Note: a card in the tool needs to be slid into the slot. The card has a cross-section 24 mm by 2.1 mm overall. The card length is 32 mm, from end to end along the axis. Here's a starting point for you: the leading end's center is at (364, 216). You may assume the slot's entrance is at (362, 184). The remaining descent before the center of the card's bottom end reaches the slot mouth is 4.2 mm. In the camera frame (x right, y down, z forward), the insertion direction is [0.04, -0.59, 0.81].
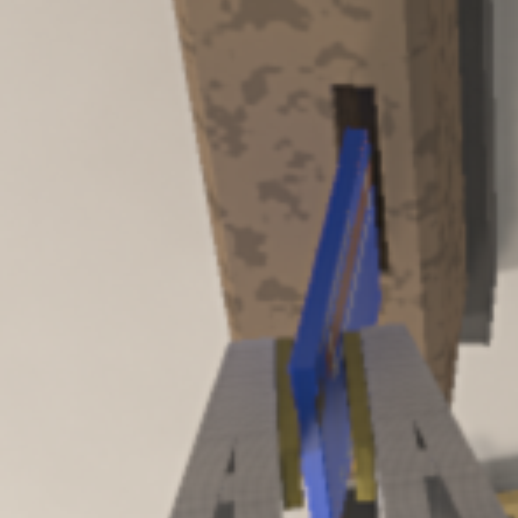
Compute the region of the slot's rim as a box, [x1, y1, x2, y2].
[332, 86, 389, 273]
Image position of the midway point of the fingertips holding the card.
(319, 359)
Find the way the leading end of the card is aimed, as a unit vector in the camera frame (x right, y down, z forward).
[0.04, -0.59, 0.81]
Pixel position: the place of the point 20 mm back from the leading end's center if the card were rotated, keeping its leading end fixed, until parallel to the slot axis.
(334, 359)
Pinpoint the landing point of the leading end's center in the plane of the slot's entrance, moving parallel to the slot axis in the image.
(370, 190)
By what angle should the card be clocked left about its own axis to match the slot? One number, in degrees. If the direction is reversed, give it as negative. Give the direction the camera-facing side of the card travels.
0
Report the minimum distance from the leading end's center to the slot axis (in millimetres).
1.1
